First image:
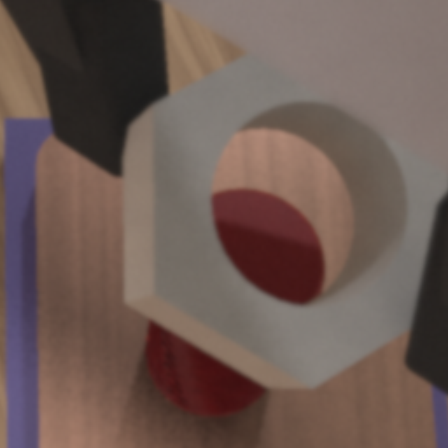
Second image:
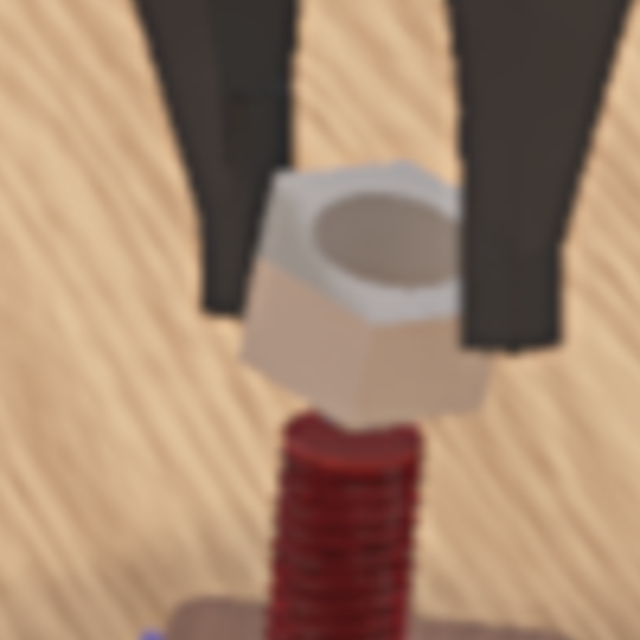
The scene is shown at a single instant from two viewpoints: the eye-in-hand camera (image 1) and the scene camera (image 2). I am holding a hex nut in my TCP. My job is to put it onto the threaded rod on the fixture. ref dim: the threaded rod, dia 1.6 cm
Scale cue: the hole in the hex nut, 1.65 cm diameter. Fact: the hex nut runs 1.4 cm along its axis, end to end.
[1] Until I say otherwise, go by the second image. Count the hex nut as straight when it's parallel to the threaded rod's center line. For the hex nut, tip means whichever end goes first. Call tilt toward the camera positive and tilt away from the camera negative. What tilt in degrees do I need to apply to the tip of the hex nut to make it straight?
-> +15°

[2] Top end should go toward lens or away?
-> away

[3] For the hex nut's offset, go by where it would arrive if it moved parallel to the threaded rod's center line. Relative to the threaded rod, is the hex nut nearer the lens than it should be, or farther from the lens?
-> Farther

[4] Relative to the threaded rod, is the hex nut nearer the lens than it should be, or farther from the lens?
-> Farther

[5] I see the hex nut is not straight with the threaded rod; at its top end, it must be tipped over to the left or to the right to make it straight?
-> It must be tipped to the left.
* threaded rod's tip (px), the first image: [246, 262]
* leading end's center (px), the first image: [265, 221]
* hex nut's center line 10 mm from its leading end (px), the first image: [298, 208]
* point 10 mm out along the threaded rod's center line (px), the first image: [260, 226]
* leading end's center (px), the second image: [367, 346]
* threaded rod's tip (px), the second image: [353, 430]
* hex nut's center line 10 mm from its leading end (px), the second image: [385, 268]
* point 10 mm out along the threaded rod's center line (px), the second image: [361, 341]
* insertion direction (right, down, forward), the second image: [-0.02, 0.88, 0.47]
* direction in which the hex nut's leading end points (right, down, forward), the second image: [-0.09, 0.72, 0.69]
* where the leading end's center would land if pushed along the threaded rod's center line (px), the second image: [360, 428]
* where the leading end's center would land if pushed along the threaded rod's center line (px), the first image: [252, 254]

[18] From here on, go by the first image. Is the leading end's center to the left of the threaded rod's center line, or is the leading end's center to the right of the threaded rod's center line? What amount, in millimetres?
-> 0 mm

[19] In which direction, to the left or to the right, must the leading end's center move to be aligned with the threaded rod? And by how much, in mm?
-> 0 mm
